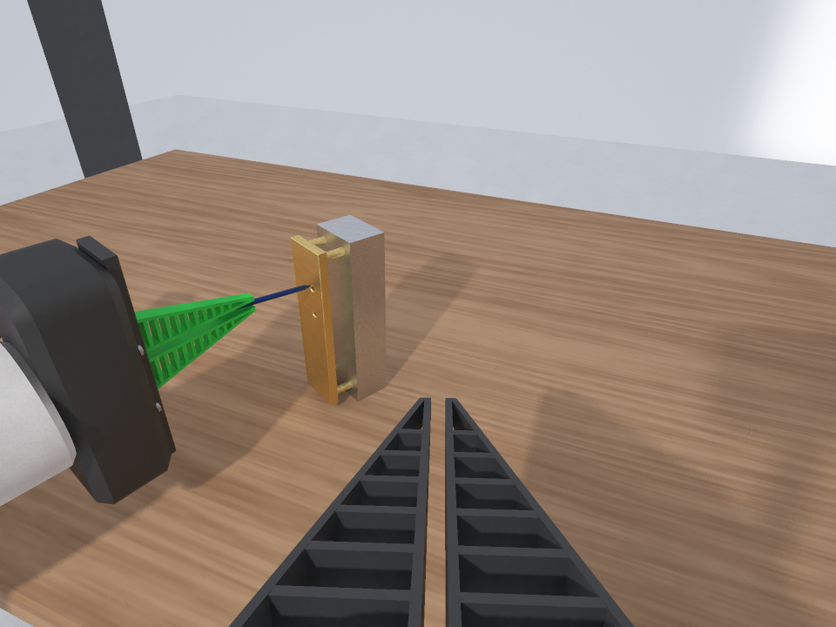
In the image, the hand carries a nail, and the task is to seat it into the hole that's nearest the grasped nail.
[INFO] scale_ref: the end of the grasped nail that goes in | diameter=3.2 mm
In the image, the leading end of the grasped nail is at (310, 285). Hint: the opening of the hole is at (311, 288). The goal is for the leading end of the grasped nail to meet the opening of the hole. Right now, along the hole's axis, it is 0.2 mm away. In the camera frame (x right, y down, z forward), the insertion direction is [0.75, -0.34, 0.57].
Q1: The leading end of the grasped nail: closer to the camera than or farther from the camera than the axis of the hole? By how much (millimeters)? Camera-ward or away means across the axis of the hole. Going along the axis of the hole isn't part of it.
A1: 0.3 mm closer

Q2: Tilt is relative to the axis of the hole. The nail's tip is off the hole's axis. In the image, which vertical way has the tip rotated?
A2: Down

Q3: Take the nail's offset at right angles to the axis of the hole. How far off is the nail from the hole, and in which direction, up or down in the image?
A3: 1.8 mm up

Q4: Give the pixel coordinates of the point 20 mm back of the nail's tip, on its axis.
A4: (280, 294)

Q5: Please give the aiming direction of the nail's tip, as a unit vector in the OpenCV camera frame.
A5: [0.75, -0.28, 0.60]

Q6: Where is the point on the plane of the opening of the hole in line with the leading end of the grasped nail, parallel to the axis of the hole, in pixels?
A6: (311, 285)
